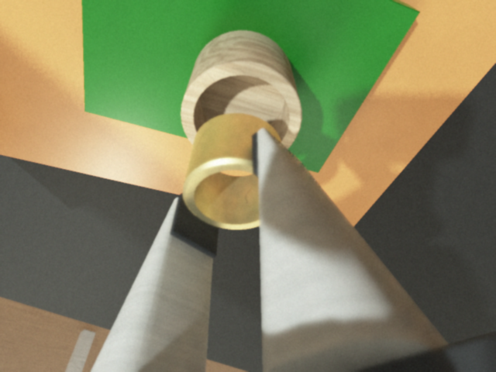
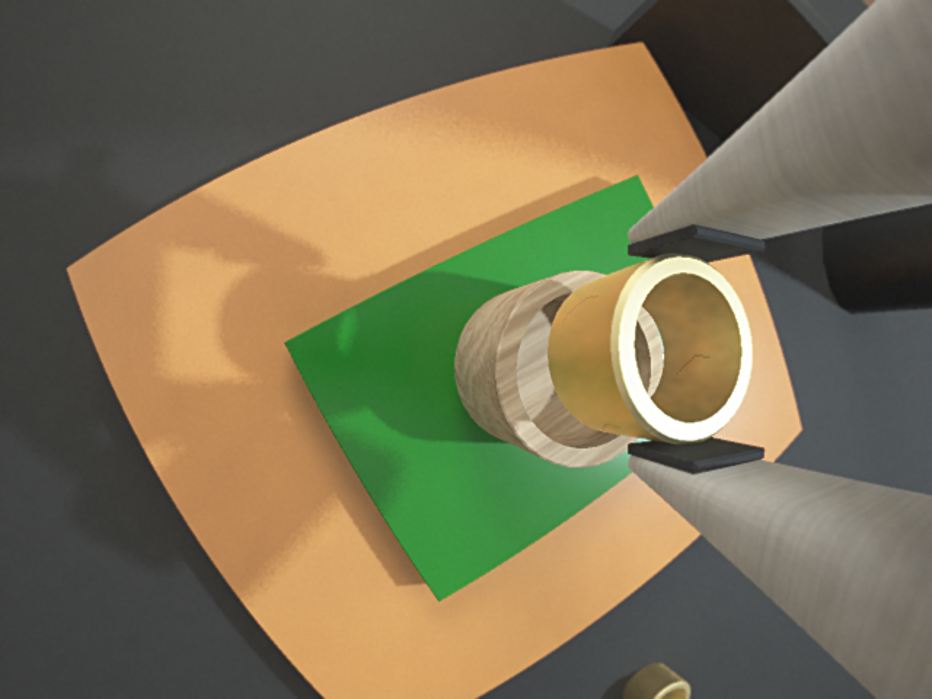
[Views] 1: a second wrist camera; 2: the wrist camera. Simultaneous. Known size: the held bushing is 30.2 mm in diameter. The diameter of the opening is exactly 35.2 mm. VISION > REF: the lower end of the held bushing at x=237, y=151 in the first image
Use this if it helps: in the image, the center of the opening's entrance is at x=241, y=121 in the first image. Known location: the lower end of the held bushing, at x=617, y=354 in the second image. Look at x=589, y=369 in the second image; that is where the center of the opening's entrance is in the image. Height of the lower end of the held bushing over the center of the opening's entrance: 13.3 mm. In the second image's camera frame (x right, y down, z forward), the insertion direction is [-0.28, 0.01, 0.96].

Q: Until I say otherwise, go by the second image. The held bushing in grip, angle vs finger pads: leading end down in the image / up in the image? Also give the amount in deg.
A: Down, 3.5°
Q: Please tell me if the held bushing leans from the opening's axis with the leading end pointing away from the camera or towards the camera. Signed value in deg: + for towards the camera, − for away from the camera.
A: -1.4
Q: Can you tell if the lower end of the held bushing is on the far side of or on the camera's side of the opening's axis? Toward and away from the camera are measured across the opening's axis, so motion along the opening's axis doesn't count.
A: Camera's side
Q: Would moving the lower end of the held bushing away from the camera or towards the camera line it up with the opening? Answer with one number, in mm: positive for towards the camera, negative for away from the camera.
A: -1.8
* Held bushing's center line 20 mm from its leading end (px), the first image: x=234, y=194
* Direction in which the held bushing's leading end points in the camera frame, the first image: [0.02, -0.70, 0.71]
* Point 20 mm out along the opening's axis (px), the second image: x=645, y=372
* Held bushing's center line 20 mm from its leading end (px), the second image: x=684, y=348
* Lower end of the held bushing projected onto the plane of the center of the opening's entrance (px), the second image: x=582, y=355
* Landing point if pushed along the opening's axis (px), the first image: x=238, y=129
